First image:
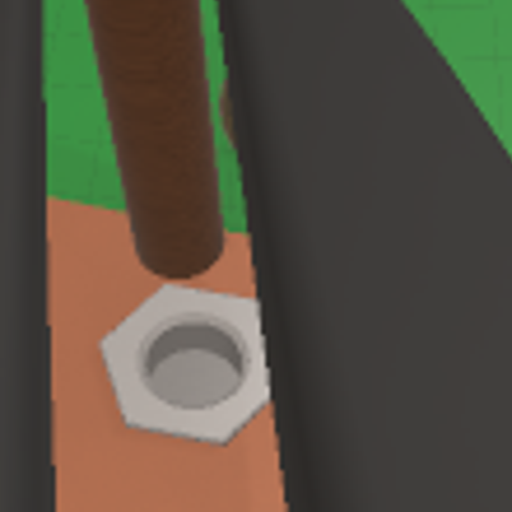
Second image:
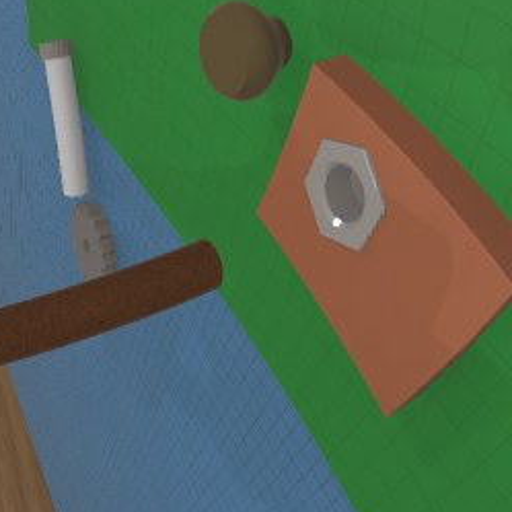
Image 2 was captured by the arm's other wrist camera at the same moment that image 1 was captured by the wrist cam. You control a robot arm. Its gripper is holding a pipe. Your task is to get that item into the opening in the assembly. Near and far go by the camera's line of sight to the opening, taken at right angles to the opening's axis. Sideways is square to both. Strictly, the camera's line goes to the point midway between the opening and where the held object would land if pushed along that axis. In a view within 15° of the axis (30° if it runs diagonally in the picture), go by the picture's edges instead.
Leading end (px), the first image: (179,241)
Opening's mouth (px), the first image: (193,360)
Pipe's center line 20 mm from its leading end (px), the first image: (166,159)
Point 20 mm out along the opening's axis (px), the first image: (191,305)
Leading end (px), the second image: (208,264)
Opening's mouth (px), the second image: (341,195)
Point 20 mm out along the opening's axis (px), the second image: (286,219)
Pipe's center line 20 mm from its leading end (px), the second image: (128,295)
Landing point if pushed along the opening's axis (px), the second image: (347,205)
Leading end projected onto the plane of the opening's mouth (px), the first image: (185,377)

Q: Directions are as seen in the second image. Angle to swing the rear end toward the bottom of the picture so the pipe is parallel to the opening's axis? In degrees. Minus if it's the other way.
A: -2

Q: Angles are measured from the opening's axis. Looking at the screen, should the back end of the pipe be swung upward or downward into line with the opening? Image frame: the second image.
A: upward

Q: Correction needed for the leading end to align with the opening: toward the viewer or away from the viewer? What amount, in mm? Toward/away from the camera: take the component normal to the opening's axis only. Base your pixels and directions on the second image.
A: 1 mm away

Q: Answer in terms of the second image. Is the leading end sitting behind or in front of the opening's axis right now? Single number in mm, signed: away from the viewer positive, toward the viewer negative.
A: -1

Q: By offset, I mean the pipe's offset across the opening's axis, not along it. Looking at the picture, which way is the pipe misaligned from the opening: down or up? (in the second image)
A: Down

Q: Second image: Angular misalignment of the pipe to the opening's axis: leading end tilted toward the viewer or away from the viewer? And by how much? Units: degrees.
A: 2 degrees toward

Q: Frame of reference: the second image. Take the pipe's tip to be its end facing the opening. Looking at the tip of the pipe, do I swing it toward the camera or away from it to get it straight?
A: Away
